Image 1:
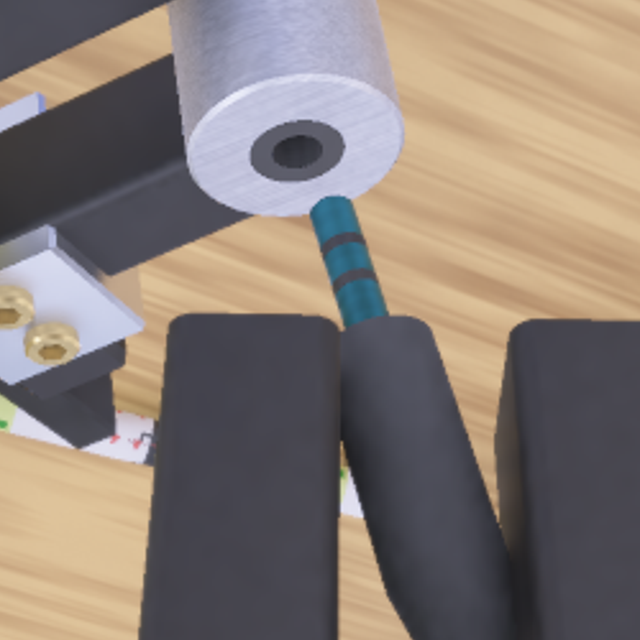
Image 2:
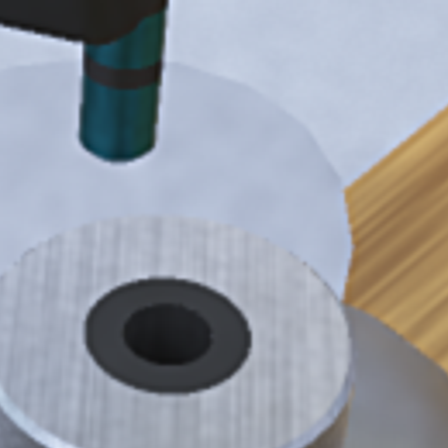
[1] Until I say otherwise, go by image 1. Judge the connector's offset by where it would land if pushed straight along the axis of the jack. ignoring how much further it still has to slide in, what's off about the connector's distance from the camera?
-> it's too close
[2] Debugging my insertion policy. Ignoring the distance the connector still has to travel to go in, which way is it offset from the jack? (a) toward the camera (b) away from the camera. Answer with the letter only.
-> a
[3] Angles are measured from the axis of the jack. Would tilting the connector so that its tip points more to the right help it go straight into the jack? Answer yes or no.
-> yes
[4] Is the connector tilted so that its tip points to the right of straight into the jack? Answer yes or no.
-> no
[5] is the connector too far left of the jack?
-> no
